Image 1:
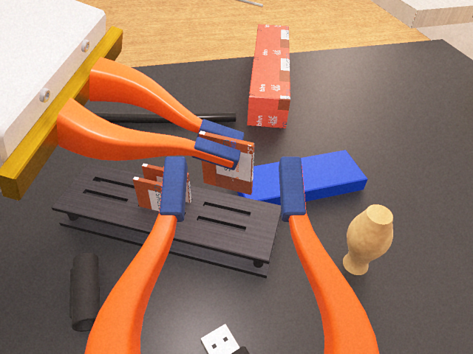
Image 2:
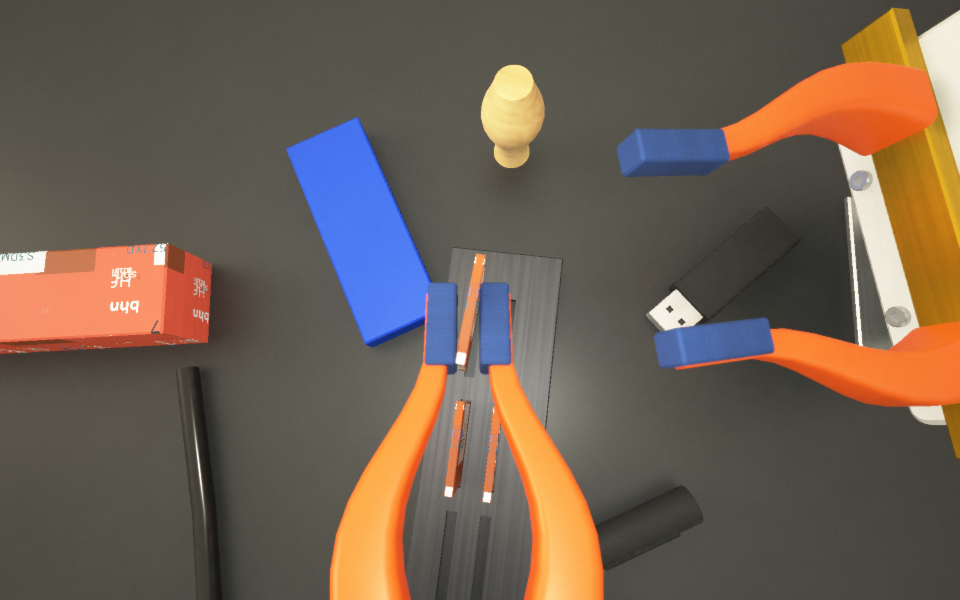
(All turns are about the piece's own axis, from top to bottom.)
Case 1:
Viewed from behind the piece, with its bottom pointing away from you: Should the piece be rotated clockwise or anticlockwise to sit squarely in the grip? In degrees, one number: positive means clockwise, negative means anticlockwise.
-11
